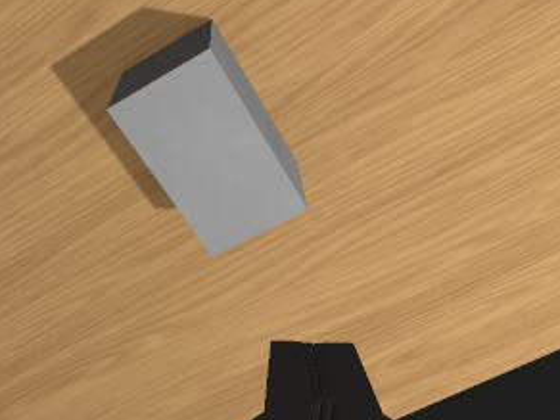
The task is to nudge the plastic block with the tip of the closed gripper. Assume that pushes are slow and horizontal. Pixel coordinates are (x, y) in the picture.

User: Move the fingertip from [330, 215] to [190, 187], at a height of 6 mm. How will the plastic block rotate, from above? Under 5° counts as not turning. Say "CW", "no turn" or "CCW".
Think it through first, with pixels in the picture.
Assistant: In the picture, it goes mostly left.
The center of mass is at [212, 139]. Projected to the push's height, it's at [213, 124].
The push's line passes below the center of mass.
Pushing left, below the center of mass, turns it clockwise.
Answer: CW
